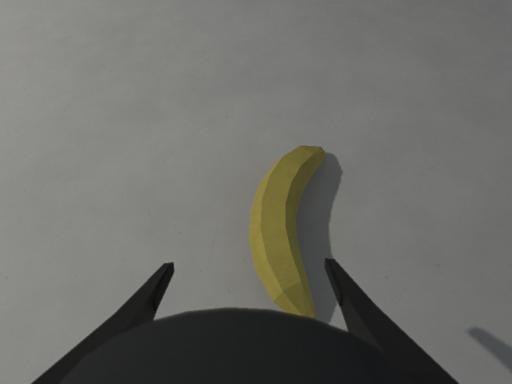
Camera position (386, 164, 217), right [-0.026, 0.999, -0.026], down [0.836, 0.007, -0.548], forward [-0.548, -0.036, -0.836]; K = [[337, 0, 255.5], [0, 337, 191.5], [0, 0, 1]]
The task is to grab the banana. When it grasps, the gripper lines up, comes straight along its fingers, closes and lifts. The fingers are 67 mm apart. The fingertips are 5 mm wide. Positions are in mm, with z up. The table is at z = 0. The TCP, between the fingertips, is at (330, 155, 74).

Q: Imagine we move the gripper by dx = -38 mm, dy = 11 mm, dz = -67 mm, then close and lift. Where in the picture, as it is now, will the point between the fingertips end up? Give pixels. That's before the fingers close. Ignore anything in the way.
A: (272, 247)

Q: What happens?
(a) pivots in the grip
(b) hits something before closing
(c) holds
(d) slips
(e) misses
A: c
